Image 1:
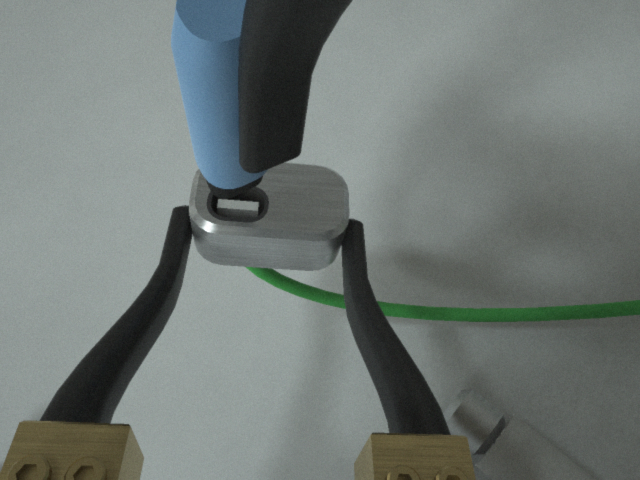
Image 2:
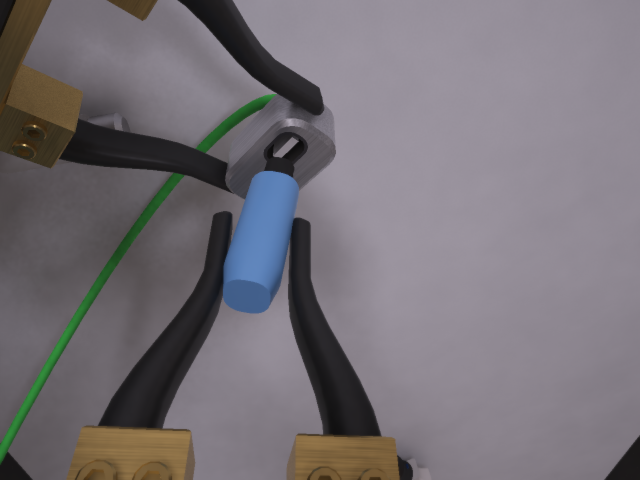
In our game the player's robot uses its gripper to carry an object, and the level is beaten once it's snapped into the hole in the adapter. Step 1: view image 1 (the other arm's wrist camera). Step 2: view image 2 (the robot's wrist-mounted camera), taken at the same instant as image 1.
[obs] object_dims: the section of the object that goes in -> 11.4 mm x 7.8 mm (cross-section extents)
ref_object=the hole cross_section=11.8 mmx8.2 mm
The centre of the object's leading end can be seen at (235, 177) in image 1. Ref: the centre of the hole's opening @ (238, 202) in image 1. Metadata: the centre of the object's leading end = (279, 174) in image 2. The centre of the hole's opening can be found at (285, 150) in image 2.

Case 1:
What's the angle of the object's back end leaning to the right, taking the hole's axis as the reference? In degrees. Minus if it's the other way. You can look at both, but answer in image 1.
-1
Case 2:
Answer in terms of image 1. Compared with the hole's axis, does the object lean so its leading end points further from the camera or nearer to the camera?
further
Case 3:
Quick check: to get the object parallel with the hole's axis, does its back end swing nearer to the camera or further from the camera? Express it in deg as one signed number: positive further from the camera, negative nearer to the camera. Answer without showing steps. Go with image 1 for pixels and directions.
9
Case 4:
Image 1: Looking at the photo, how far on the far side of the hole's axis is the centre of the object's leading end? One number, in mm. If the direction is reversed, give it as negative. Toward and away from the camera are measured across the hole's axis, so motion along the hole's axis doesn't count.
-1.8
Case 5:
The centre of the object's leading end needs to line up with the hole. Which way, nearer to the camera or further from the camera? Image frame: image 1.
further
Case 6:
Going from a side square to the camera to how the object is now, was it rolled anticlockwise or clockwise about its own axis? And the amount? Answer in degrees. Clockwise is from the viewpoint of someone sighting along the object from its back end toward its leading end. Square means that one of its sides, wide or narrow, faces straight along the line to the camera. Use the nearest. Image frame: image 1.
anticlockwise, 24°
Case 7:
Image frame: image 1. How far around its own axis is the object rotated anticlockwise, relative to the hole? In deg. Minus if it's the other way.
33
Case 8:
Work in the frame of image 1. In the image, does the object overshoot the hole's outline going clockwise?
No.
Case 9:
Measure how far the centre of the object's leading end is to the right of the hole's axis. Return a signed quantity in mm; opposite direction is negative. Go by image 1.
-0.5
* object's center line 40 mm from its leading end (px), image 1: (223, 29)
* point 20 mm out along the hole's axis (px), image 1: (236, 143)
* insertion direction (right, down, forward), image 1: [-0.13, 0.52, 0.84]
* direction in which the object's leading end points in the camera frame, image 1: [-0.12, 0.39, 0.91]
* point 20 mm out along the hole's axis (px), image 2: (283, 199)
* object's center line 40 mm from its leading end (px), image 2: (250, 284)
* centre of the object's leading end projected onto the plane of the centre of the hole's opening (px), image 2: (281, 146)
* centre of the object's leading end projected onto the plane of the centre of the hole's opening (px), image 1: (235, 209)
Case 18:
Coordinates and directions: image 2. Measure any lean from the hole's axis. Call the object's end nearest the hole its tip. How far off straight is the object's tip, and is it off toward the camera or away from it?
5°, away from the camera
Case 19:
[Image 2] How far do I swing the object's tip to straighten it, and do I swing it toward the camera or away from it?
5°, toward the camera
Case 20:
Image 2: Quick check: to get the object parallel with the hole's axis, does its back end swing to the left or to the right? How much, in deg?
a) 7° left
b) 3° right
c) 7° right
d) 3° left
c
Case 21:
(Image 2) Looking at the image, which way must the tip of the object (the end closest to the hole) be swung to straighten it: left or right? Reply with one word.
left
